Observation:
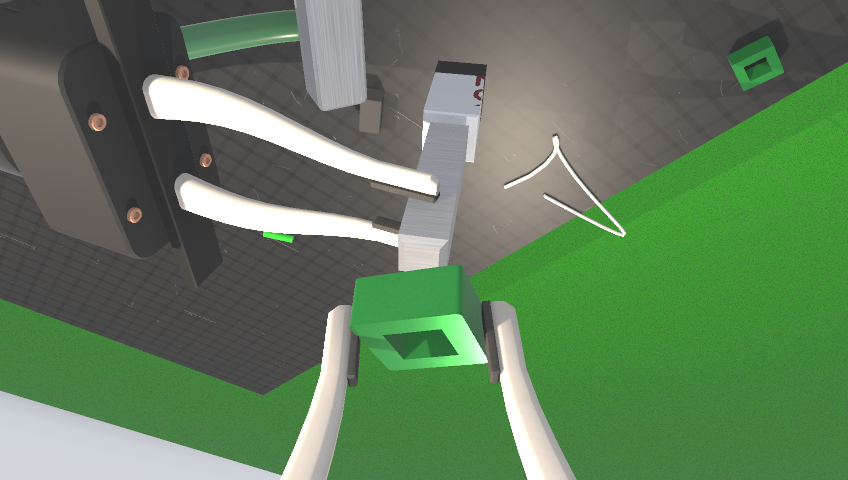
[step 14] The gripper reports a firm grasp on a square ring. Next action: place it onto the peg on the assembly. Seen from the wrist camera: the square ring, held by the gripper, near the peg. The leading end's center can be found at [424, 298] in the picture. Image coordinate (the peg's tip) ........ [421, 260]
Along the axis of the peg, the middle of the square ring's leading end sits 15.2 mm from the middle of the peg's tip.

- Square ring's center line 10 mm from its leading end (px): [422, 337]
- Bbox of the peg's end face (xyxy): [404, 245, 439, 275]
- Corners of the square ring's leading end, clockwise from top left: [354, 277], [461, 262], [488, 316], [394, 326]
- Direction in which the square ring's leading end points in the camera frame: [0.06, -0.82, 0.58]
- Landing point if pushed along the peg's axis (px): [433, 254]
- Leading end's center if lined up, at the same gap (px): [411, 303]
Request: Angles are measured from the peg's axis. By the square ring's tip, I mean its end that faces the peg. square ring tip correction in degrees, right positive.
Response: 7.4
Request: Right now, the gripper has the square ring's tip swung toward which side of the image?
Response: Left
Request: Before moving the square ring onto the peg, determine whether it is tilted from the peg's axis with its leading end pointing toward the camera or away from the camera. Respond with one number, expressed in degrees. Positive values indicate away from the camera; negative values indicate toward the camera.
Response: -13.2
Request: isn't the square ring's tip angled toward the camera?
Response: yes
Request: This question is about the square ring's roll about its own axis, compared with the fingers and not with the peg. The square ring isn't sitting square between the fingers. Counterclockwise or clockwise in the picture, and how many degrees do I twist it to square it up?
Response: Clockwise, 18.1°
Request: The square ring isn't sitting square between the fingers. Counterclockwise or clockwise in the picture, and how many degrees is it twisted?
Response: Counterclockwise, 18.1°
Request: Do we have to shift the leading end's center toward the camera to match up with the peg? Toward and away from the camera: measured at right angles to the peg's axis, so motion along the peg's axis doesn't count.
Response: No
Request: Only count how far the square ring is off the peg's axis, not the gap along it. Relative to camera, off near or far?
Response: Near
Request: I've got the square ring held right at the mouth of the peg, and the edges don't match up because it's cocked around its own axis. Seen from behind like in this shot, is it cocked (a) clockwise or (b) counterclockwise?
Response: b
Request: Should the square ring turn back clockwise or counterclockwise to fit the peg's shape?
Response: clockwise
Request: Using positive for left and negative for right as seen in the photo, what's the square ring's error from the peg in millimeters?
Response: -3 mm
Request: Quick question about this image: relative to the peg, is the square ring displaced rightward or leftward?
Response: It's displaced rightward.
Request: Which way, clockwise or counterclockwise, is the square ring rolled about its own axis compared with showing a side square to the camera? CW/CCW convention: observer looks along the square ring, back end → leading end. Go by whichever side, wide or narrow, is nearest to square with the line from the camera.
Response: Counterclockwise
